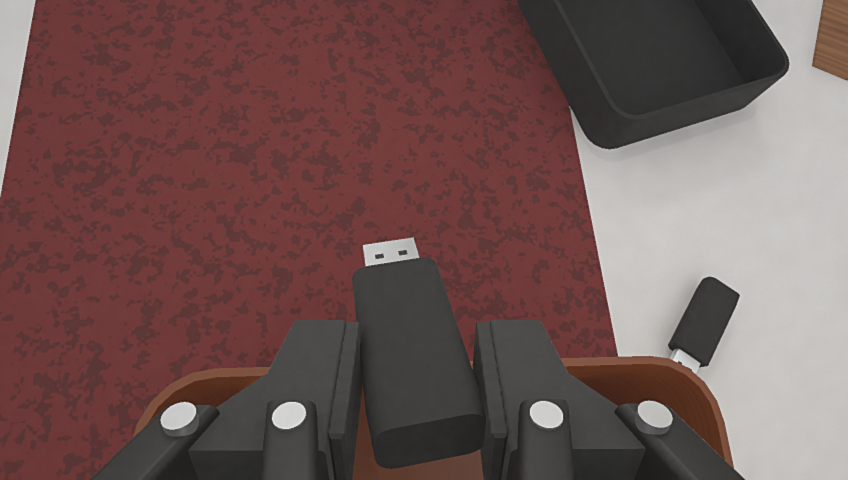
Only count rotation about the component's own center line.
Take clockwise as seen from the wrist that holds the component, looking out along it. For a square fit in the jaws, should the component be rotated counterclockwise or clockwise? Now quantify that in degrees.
Clockwise, 4.1°
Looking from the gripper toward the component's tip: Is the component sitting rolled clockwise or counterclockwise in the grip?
Counterclockwise
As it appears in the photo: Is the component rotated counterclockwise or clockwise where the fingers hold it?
Counterclockwise
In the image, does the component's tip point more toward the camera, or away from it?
Away
